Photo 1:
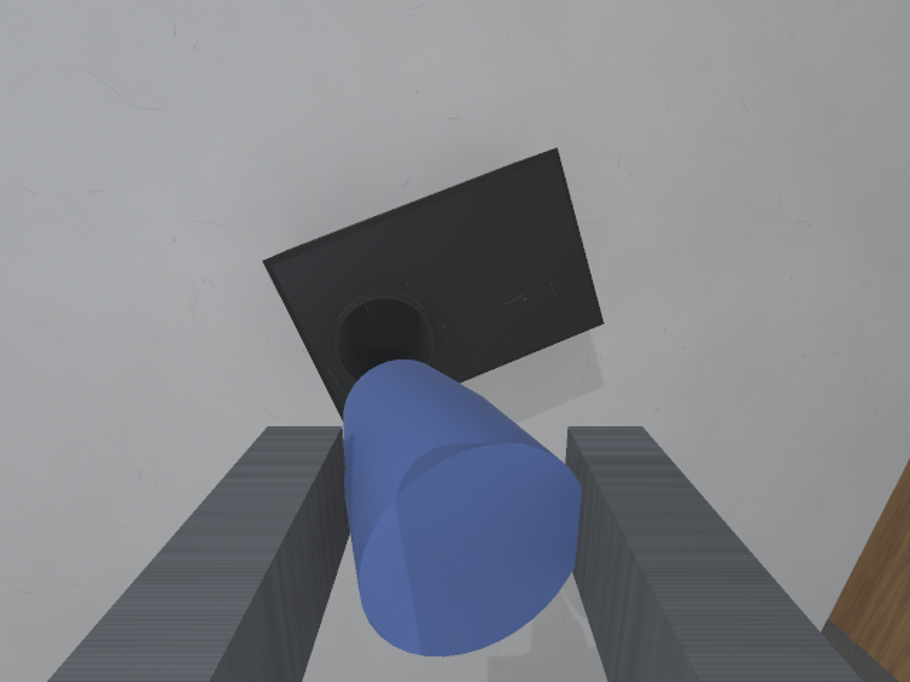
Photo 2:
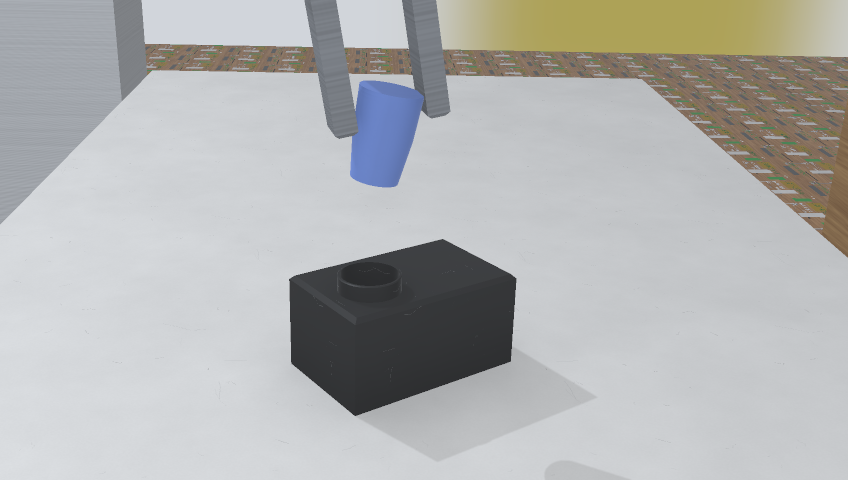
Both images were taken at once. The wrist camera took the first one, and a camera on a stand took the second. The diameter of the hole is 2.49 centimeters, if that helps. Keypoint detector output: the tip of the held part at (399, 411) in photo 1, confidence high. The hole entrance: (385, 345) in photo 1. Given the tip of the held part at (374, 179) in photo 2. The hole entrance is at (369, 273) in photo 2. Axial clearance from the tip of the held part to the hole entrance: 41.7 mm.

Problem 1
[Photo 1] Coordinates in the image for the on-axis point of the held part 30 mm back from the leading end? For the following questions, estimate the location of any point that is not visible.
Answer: (458, 513)
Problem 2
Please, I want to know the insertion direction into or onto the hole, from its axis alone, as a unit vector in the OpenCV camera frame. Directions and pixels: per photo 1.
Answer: [-0.17, -0.27, 0.95]
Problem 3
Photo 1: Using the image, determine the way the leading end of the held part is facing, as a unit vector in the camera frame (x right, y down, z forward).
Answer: [-0.35, -0.27, 0.90]
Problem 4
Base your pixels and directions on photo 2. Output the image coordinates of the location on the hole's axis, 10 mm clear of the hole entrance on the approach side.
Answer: (369, 251)
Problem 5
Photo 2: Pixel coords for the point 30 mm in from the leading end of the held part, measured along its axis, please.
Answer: (388, 107)
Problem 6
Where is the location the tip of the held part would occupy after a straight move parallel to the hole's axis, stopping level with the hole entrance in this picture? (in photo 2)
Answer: (373, 273)
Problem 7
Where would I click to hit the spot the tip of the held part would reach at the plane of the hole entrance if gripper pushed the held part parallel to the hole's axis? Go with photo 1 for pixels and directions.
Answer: (391, 346)
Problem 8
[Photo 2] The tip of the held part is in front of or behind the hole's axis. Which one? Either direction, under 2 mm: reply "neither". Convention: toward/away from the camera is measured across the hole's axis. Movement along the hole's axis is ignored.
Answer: neither
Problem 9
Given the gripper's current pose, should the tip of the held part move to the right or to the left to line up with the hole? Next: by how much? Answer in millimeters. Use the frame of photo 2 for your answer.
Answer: left, 1.5 mm
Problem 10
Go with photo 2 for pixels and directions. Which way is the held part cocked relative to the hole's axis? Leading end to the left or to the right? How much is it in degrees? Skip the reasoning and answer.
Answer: left, 10°
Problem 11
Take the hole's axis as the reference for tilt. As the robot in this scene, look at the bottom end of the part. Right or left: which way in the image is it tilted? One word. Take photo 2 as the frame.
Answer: left
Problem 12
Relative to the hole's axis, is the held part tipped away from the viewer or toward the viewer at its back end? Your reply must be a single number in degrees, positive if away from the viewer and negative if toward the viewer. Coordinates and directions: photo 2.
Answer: 2
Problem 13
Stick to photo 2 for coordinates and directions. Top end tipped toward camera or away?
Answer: away
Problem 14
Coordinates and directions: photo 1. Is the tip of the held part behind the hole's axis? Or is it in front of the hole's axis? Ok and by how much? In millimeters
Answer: behind, 0.6 mm
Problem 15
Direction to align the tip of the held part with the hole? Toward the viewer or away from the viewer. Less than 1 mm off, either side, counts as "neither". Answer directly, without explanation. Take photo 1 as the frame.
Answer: neither
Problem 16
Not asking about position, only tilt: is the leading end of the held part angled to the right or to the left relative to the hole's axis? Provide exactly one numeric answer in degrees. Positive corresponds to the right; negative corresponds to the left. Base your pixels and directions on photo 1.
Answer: -10
